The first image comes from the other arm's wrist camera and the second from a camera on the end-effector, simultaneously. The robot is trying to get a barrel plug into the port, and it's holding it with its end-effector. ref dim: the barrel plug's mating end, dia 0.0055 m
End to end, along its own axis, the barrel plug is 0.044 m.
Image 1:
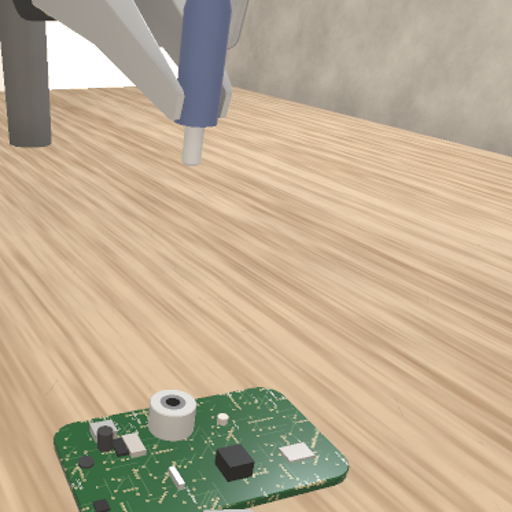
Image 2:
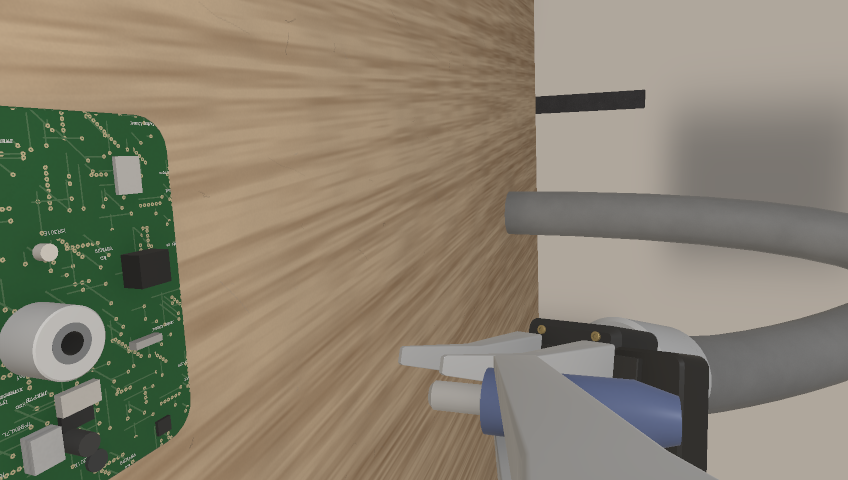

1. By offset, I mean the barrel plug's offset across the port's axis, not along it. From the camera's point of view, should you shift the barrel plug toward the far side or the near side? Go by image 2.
The near side
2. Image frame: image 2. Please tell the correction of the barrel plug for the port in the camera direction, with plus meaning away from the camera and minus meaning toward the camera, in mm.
-7 mm
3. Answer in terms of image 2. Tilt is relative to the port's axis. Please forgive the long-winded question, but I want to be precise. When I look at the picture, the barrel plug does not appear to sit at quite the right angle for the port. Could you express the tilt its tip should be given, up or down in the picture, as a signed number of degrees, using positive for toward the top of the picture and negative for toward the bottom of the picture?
+2°
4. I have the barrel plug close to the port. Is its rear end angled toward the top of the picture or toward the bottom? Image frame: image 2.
Top
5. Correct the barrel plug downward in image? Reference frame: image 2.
No
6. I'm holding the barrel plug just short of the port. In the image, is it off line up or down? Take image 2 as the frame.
down
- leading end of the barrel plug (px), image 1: [190, 164]
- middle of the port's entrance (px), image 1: [173, 402]
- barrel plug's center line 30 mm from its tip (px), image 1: [204, 40]
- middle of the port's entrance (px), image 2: [72, 343]
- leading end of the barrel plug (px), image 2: [431, 394]
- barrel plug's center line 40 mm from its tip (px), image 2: [655, 417]
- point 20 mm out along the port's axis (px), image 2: [135, 351]
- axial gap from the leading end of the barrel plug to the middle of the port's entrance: 88 mm
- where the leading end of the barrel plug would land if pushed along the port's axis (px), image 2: [98, 350]
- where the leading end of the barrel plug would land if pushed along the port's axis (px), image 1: [169, 413]
